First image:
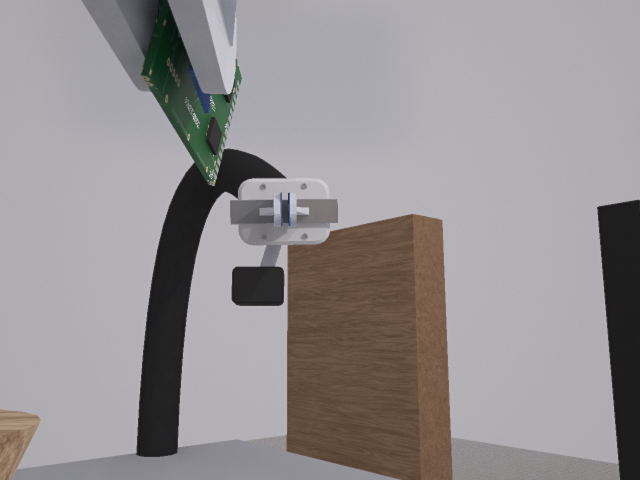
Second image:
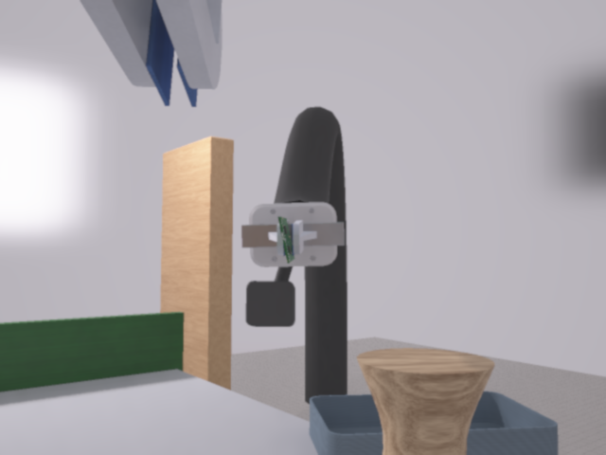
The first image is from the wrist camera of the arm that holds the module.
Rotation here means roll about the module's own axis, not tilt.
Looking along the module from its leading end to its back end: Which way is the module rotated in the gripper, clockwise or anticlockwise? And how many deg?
10 degrees anticlockwise
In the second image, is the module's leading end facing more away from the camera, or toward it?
Toward
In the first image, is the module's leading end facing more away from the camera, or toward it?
Away
